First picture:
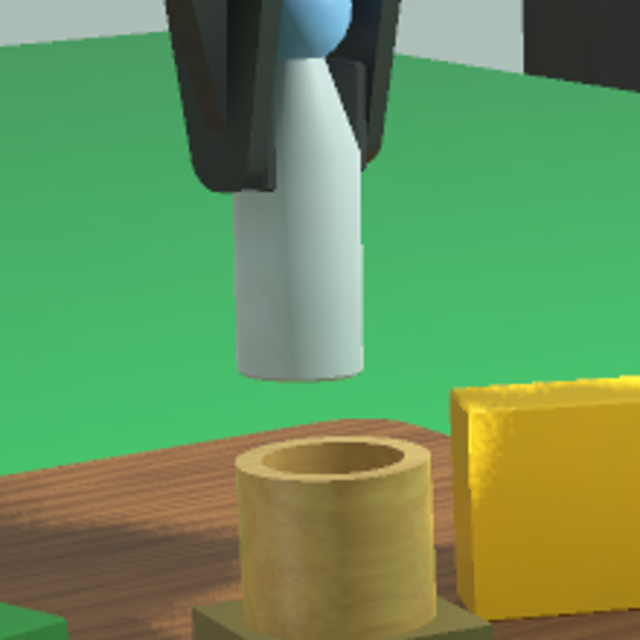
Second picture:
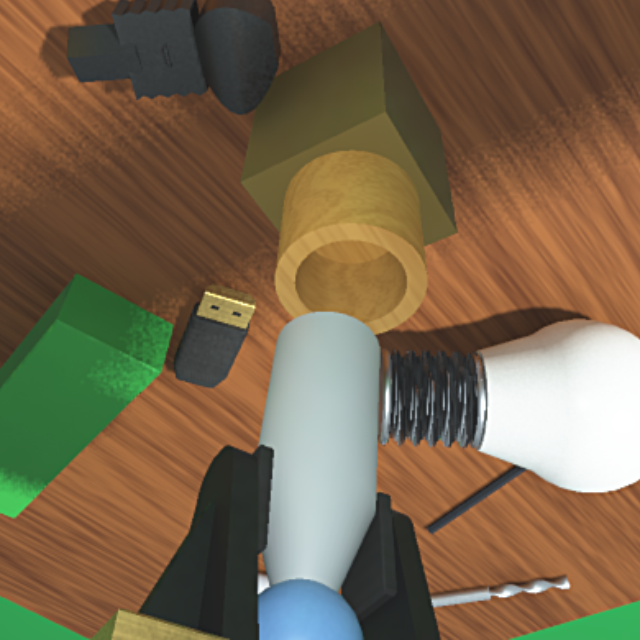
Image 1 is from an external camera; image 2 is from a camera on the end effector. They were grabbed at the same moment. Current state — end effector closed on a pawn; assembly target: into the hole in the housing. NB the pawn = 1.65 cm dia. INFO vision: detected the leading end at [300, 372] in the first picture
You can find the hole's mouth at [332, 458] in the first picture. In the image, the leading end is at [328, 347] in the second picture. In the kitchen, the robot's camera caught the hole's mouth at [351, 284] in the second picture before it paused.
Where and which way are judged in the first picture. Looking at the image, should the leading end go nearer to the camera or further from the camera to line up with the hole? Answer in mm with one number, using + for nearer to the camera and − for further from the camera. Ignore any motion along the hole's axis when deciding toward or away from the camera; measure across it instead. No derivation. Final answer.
4.0
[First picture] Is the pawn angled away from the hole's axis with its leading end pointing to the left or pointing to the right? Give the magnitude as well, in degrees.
2.0° left
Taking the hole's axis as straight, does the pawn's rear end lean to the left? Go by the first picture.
No
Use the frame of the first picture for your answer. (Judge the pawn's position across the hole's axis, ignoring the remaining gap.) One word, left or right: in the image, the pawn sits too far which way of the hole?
left
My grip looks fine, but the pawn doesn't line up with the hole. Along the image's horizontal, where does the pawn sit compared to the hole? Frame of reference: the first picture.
To the left of it.
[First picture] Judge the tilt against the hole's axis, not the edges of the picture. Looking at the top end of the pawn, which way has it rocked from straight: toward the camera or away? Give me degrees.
Away from the camera, 2.3°
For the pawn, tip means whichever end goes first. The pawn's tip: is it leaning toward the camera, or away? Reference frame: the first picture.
toward
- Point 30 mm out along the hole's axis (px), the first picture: [321, 230]
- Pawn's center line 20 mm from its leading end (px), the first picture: [297, 219]
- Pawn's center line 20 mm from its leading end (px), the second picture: [317, 450]
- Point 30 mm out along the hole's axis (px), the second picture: [350, 431]
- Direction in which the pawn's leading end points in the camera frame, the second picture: [0.05, -0.60, 0.79]
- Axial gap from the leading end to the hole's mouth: 10.7 mm
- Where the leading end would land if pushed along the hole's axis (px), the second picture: [329, 301]
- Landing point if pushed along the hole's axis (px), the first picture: [304, 452]
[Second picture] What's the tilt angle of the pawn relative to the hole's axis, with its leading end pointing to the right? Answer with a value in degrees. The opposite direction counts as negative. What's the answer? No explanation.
2.5
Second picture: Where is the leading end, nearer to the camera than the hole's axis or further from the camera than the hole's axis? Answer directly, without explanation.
Further
